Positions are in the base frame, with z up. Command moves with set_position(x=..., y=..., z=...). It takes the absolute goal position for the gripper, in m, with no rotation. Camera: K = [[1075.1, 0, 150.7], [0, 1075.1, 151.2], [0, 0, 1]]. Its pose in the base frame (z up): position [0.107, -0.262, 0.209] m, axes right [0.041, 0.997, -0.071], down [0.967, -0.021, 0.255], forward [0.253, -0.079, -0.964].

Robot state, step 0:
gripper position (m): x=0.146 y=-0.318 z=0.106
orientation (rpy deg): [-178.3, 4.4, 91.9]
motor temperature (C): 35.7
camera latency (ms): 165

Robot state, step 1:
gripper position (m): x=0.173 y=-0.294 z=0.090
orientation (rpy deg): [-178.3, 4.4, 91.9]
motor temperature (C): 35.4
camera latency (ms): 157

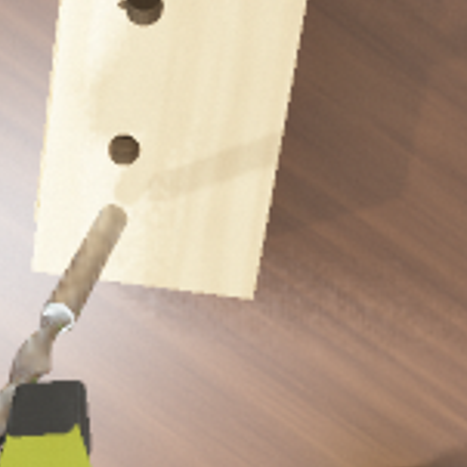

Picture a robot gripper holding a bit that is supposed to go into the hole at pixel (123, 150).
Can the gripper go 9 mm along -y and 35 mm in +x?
set_position(x=0.208, y=-0.303, z=0.090)
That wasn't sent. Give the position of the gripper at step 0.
x=0.146 y=-0.318 z=0.106
